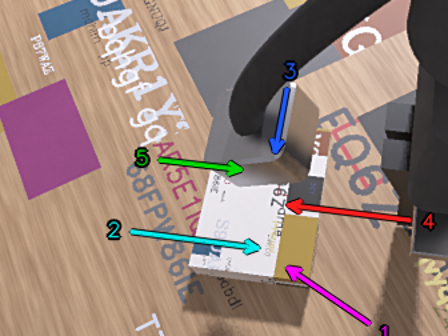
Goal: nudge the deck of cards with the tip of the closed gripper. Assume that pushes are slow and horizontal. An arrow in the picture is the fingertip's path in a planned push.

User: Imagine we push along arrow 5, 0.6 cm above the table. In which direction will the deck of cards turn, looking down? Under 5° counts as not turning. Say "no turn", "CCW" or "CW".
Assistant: CW
